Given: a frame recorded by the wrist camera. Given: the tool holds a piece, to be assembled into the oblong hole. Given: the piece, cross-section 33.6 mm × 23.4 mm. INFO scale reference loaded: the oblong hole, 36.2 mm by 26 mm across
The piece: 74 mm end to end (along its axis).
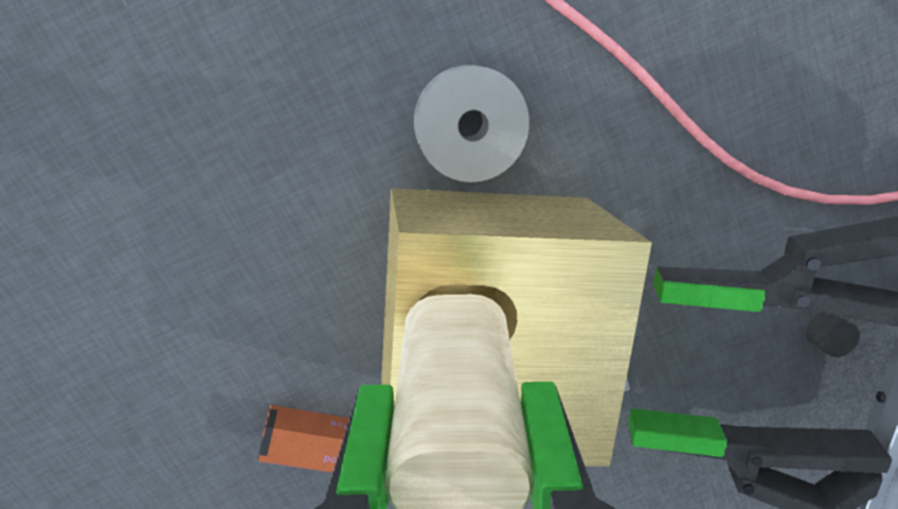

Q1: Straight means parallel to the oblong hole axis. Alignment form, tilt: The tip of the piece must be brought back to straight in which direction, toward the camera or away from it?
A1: The tip must be brought back 2° away from the camera.
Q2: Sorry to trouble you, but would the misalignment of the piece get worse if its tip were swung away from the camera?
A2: No
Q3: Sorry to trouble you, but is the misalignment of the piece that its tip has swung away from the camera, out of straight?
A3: No
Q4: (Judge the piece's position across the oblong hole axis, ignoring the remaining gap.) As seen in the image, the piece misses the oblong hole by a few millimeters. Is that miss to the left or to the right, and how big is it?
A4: To the left, 3.3 mm
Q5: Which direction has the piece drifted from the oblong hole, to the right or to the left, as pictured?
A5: It has drifted to the left.
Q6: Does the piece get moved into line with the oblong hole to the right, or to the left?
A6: right
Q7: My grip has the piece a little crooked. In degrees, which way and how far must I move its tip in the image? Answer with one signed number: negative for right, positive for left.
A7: 8°
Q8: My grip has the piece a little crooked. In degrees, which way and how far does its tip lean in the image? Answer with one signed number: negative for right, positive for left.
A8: -8°
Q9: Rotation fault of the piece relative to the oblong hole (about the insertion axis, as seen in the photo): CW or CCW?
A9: CCW
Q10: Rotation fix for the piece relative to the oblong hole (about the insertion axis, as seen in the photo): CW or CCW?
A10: CW
